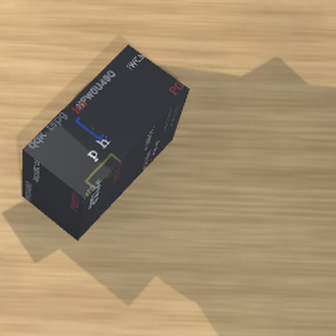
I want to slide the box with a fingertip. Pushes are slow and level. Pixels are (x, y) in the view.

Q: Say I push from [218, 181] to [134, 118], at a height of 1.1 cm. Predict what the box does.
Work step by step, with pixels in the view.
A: In the view, it goes mostly left.
The center of mass is at [102, 144]. Projected to the push's height, it's at [99, 159].
The push's line passes above the center of mass.
Pushing left, above the center of mass, turns it counterclockwise.
Answer: It slides, and turns counterclockwise by about 45° (seen from above).
